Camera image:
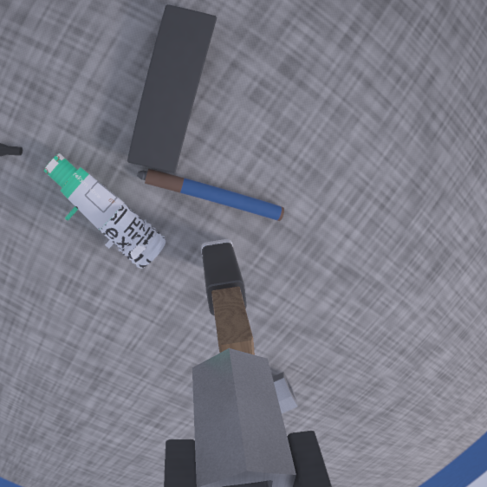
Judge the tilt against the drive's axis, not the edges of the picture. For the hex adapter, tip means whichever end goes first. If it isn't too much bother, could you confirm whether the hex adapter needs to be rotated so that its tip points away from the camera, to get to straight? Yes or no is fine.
Yes
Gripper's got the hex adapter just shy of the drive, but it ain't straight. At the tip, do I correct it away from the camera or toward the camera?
Away
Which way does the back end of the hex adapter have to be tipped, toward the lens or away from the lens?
Toward the lens
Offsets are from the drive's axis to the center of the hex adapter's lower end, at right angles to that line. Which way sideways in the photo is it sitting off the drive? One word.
left
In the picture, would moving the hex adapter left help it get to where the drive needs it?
No
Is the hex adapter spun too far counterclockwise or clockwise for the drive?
Clockwise
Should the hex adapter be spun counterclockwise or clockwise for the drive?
Counterclockwise
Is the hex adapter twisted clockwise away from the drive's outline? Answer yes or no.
Yes
